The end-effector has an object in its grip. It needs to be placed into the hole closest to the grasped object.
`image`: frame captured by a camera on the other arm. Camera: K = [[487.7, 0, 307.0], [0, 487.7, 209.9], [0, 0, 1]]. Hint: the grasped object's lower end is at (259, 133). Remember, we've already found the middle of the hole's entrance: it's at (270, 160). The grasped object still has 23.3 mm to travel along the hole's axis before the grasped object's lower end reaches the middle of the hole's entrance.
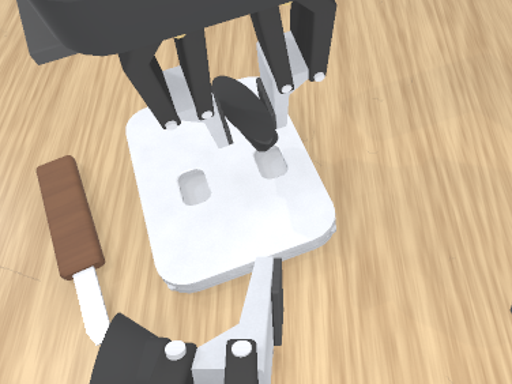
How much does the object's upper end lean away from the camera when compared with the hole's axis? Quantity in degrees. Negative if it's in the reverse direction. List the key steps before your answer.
Leading end at (259, 133)
20 mm back along its center line: (247, 115)
If it were straight, that would be at (253, 105)
The difference has a component of 7.3 px nearer to the camera
At about 1.43 px/mm, that's 7.3 / 1.43 = 5.1 mm
Its upper end leans asin(5.1 / 20) = 15° that way, so its leading end points further from the camera
Answer: -15

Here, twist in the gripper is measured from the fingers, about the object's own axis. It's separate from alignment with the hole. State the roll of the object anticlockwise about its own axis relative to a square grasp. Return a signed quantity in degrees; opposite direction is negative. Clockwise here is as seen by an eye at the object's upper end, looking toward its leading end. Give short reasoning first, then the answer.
Across its leading end, its midline runs from (249, 141) to (268, 125)
Square in the fingers, that would run from (247, 138) to (270, 128)
So it's rolled about 18° anticlockwise
Answer: 18

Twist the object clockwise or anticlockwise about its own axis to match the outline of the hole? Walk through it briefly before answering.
Across its leading end, its midline runs from (249, 141) to (268, 125)
Matched to the hole, that would run from (247, 138) to (270, 127)
So it's rolled about 17° anticlockwise
Answer: clockwise

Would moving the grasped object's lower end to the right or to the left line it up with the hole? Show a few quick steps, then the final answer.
Leading end at (259, 133), hole at (270, 160)
Gap along the axis ≈ 23.3 mm
Pushed straight in, it lands at (265, 161)
Its miss has a component of 5.2 px to the left
Scale that way ≈ 1.76 px/mm
Offset = 5.2 / 1.76 = 3.0 mm
Answer: right

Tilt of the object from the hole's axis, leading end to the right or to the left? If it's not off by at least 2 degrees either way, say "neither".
right

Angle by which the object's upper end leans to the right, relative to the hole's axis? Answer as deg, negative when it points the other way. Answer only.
-11

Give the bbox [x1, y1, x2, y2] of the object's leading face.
[240, 115, 277, 151]

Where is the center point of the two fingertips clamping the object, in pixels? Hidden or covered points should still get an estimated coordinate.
(246, 119)
